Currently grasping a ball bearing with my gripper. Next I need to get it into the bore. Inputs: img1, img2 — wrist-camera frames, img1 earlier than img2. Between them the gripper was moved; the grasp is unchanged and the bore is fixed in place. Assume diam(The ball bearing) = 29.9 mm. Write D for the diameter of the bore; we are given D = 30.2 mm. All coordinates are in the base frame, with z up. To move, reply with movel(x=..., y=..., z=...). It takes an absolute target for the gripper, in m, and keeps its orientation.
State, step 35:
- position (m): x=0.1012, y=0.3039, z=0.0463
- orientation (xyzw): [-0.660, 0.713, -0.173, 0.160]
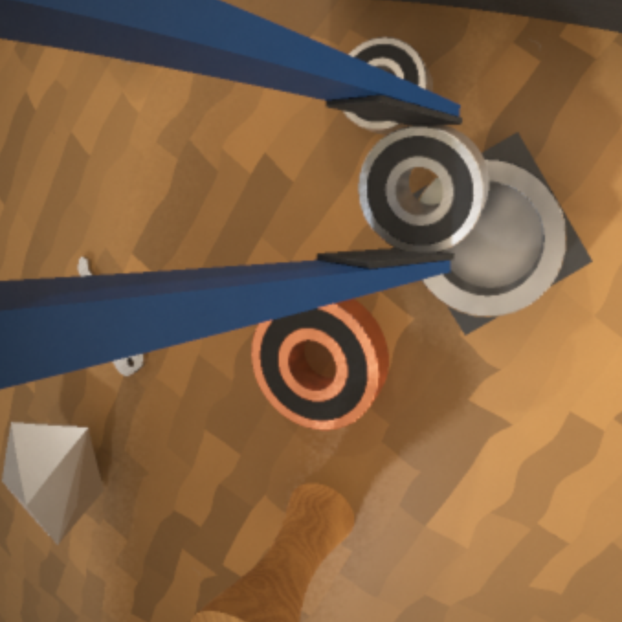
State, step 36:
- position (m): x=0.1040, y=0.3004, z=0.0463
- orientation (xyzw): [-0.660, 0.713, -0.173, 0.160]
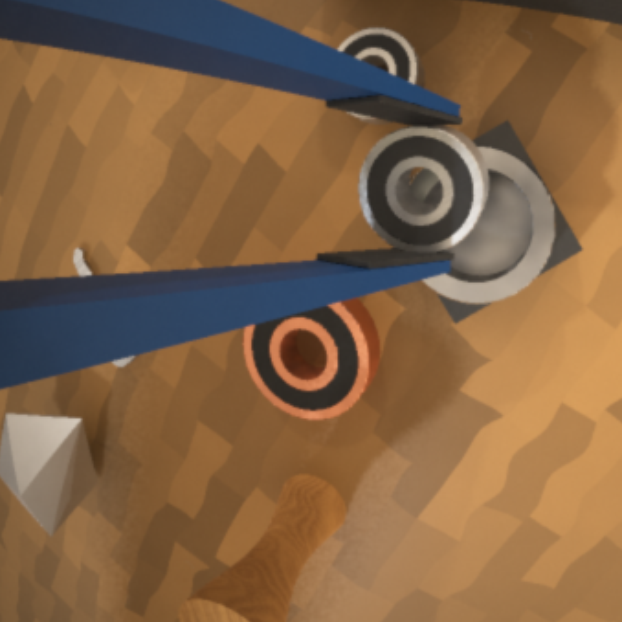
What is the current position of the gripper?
x=0.1040, y=0.3004, z=0.0463
